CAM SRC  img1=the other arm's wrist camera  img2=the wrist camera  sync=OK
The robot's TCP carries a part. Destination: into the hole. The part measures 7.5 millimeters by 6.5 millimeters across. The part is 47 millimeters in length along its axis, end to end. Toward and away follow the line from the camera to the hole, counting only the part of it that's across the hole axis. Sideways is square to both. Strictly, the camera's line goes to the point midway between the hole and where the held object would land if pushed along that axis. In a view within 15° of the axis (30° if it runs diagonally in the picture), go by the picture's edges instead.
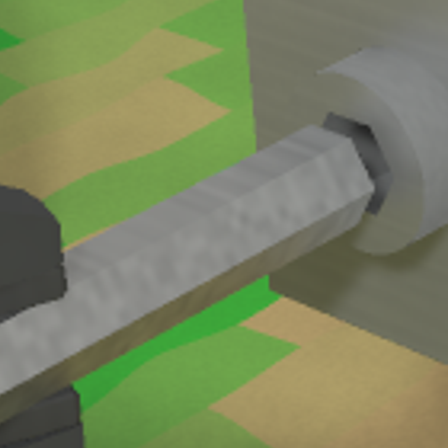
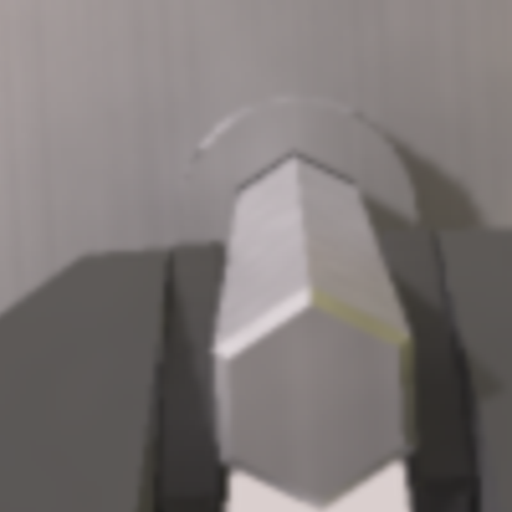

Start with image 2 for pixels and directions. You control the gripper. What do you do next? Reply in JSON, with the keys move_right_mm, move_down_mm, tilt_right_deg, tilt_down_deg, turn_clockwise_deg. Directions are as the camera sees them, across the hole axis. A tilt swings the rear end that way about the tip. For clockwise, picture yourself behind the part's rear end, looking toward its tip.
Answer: {"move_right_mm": 0.0, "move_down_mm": 0.1, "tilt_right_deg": 0, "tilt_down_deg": 0, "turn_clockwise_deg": 0}
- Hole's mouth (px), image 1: [352, 163]
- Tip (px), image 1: [339, 171]
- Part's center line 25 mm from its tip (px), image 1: [65, 318]
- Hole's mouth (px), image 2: [298, 220]
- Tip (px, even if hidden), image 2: [298, 222]
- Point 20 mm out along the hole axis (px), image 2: [301, 274]
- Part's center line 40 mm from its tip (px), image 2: [312, 361]
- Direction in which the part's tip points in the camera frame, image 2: [-0.08, -0.02, 1.00]
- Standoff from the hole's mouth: 1.4 mm
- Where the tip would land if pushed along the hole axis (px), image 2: [298, 219]
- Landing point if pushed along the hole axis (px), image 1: [353, 164]
